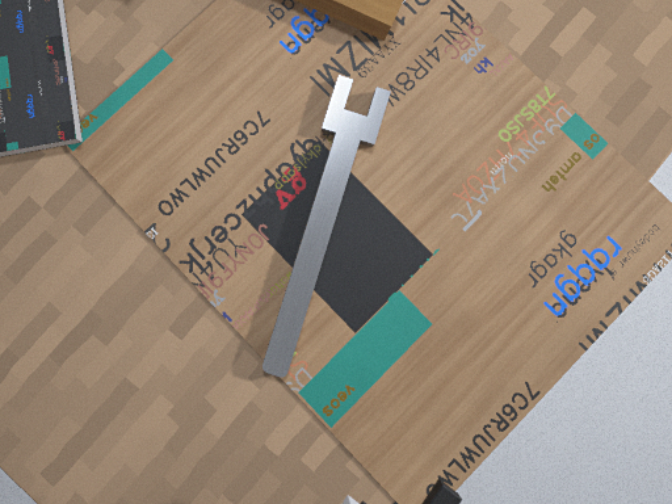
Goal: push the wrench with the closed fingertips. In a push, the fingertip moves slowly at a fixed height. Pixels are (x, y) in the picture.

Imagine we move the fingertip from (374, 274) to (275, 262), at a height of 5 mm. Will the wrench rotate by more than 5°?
Yes.
